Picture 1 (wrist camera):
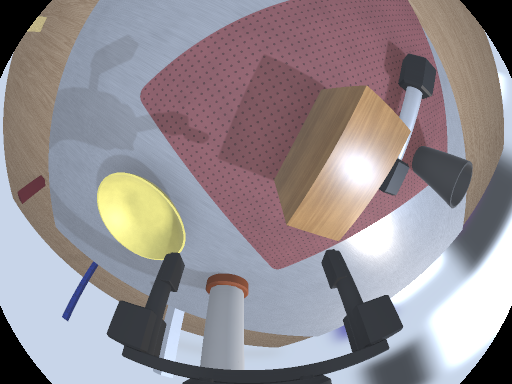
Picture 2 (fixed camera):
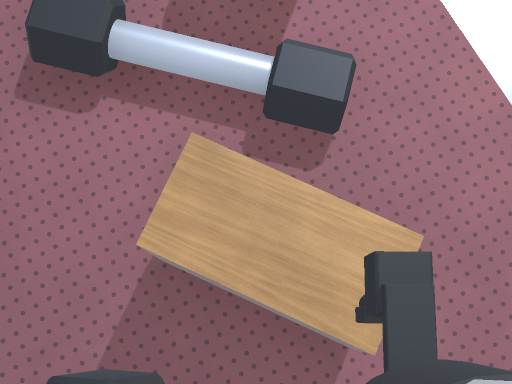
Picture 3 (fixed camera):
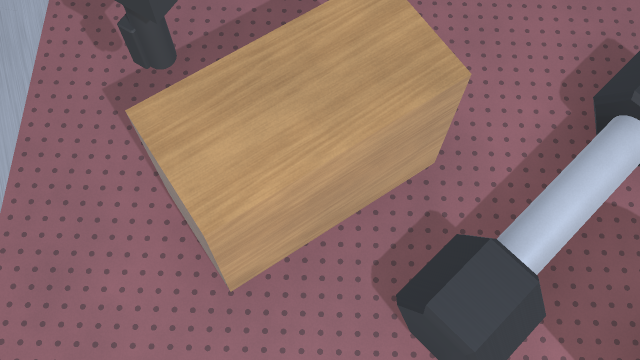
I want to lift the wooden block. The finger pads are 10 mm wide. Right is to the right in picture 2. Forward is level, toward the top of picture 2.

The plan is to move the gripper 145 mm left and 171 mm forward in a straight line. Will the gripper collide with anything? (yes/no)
no
